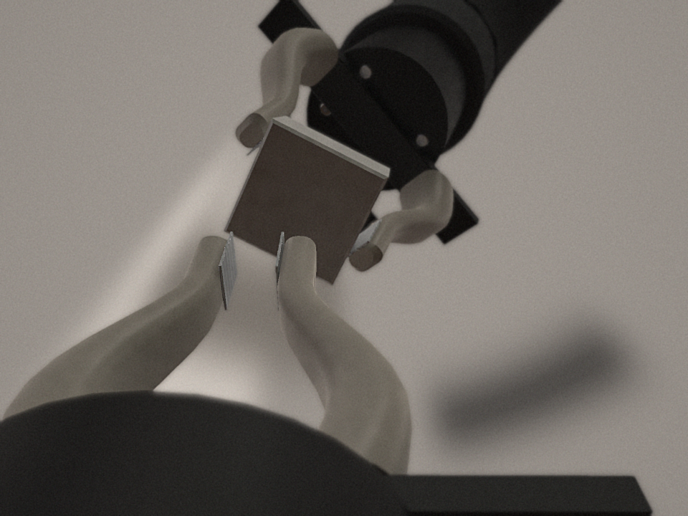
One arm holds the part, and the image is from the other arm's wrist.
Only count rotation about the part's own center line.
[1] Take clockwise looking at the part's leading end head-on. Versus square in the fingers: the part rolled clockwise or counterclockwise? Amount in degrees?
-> 23 degrees counterclockwise
